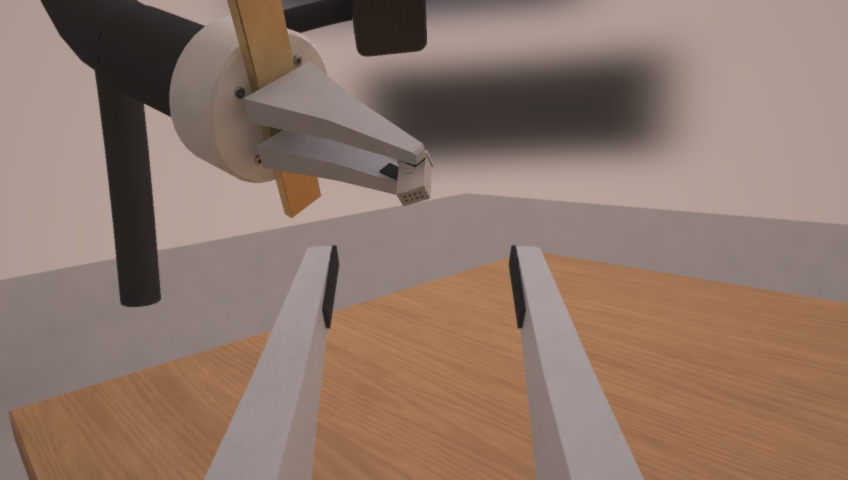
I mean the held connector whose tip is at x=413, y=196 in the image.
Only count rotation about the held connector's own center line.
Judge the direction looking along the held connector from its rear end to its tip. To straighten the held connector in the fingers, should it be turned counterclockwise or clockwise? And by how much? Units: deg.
20° counterclockwise
